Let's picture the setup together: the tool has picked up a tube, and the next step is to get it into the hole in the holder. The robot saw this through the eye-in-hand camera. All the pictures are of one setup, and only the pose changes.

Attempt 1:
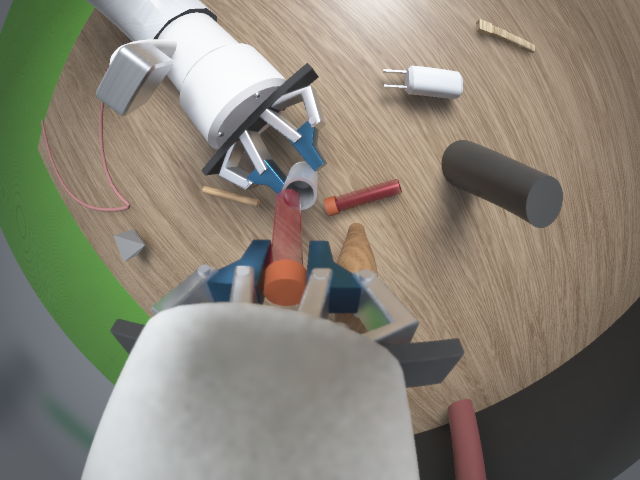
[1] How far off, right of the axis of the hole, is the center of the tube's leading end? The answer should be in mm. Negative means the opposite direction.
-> -5

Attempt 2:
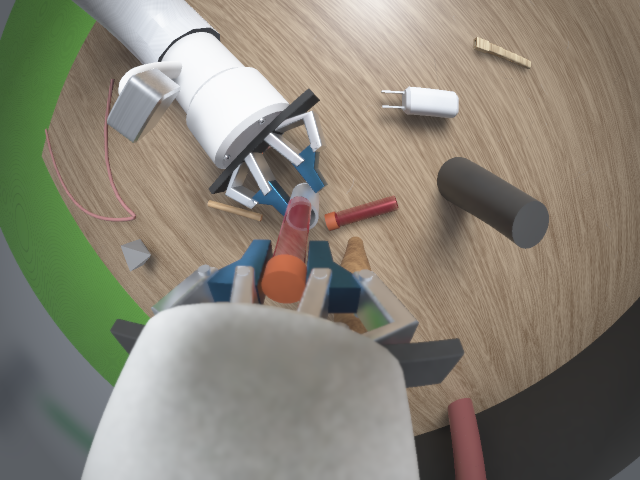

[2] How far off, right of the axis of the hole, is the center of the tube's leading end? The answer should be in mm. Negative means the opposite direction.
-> -2
